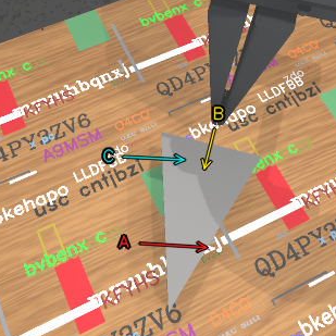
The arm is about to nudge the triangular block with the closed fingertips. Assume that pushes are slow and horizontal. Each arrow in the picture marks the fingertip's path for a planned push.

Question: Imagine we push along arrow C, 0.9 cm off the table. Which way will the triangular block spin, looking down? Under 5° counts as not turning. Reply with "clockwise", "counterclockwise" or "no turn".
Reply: clockwise
